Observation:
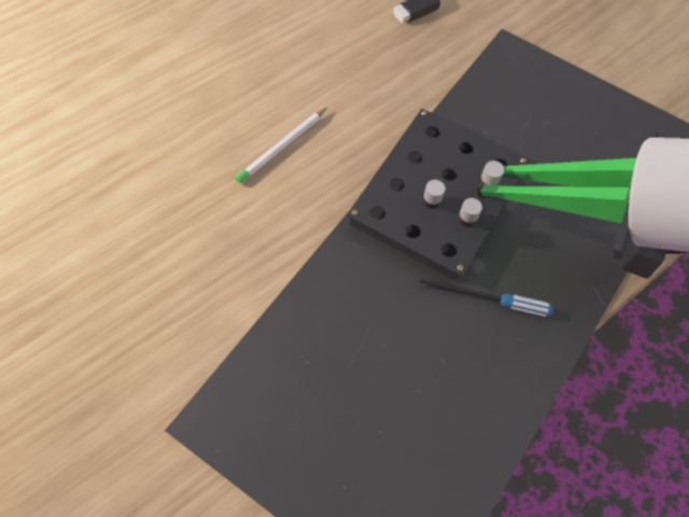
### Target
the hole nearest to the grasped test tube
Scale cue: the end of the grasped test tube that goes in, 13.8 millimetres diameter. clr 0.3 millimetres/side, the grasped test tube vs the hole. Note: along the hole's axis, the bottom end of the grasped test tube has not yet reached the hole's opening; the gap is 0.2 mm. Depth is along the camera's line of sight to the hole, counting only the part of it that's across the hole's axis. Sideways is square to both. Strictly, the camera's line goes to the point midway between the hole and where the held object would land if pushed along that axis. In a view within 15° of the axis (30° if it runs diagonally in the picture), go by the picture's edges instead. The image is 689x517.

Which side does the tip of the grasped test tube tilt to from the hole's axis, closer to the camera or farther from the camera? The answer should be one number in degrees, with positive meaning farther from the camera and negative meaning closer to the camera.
+0.9
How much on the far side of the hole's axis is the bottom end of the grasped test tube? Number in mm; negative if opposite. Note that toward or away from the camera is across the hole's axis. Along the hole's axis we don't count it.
-3.4
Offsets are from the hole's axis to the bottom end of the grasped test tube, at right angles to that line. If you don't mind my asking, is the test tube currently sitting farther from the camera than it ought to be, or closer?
closer
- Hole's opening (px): (484, 191)
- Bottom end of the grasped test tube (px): (484, 194)
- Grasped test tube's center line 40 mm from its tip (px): (493, 170)
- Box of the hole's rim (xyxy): [476, 185, 492, 198]
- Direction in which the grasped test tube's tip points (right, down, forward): [-0.03, 0.46, 0.89]
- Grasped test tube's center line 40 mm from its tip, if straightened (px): (494, 169)
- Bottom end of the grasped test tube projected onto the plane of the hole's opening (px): (484, 195)
